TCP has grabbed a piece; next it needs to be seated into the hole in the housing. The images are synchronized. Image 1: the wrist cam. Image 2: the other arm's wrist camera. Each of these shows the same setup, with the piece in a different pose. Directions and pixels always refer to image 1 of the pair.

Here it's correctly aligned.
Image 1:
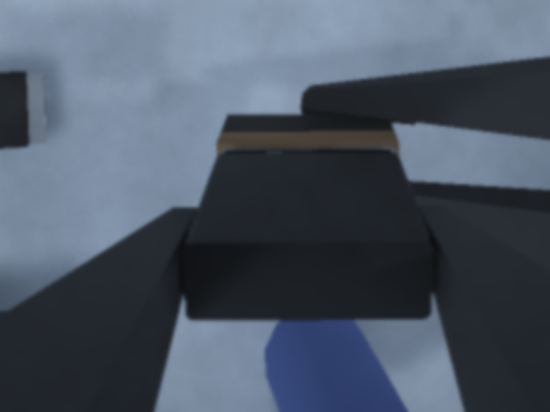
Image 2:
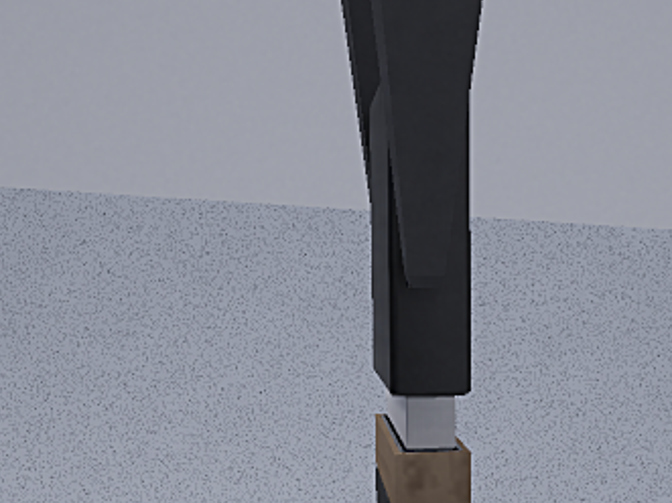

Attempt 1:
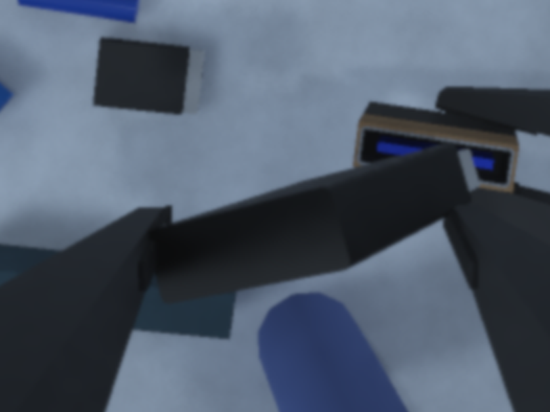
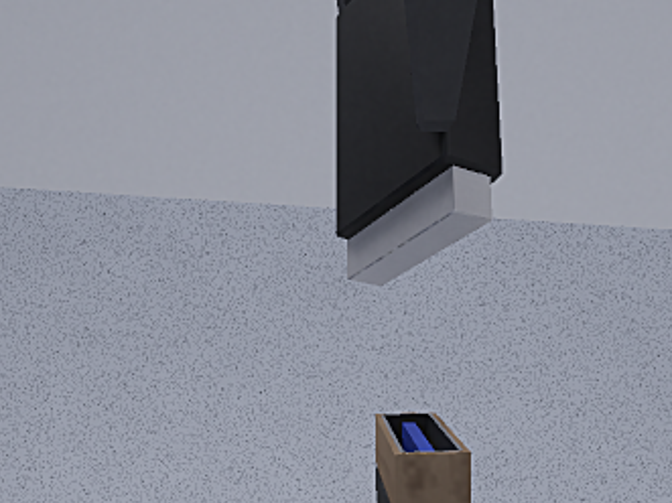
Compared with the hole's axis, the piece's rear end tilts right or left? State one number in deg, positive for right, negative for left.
-21

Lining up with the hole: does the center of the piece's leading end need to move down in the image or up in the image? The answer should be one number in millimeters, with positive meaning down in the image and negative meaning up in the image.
1

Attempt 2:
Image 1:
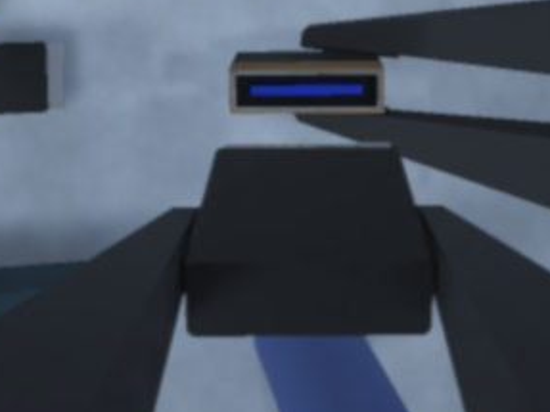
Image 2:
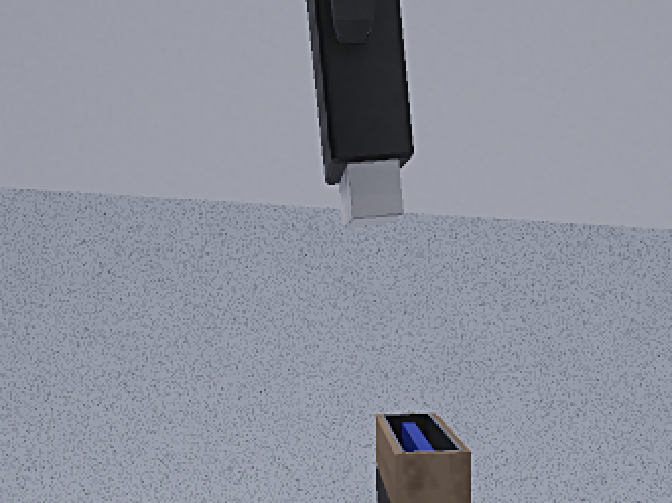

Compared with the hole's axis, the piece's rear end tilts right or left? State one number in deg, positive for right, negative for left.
0

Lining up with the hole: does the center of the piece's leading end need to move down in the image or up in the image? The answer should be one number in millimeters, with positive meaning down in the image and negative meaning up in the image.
-7

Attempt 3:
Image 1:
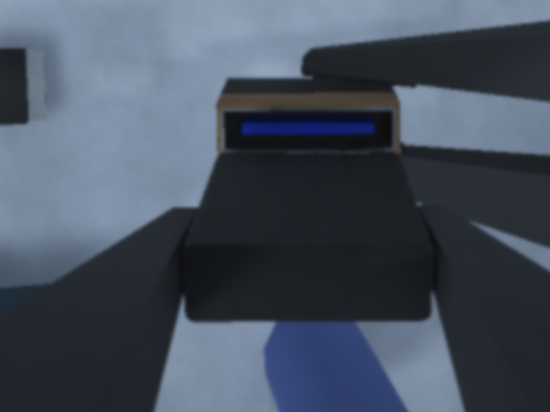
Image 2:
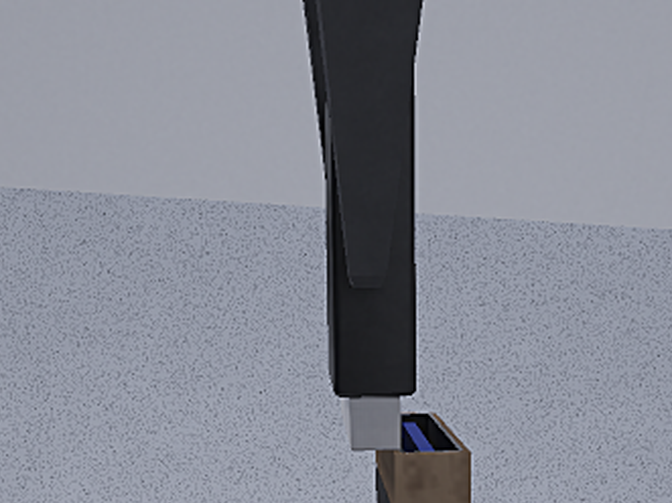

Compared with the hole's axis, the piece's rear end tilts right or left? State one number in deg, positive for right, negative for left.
0

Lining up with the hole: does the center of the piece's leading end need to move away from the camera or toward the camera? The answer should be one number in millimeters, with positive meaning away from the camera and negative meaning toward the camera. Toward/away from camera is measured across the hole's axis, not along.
-7
